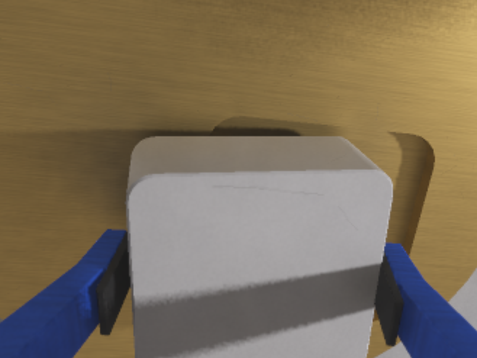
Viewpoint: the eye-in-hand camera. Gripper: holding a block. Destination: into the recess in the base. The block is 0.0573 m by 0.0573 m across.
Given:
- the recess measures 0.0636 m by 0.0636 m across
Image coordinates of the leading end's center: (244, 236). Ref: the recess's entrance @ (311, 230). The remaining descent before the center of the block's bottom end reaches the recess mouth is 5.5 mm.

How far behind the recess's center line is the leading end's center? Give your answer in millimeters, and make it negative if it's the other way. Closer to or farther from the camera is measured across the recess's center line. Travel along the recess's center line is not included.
-6.2
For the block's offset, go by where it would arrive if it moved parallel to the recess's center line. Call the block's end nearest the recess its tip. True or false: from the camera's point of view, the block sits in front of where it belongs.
True
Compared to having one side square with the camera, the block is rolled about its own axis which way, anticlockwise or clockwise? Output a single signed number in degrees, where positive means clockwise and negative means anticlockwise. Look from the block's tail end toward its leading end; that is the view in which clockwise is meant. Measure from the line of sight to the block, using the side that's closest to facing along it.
19
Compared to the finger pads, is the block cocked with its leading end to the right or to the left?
Left
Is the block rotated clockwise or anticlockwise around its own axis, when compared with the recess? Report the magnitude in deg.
Anticlockwise, 4°
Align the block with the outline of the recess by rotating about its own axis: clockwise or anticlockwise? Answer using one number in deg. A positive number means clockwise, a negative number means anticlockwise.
4
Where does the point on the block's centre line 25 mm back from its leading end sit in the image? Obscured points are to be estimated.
(262, 288)
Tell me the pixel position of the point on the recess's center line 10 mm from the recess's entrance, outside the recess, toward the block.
(317, 248)
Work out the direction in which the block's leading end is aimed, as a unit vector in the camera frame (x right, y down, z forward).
[-0.23, -0.39, 0.89]
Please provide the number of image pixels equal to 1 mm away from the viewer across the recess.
3.0
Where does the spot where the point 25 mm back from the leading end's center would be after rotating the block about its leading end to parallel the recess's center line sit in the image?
(250, 290)
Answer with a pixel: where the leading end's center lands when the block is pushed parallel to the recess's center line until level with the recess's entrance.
(243, 227)
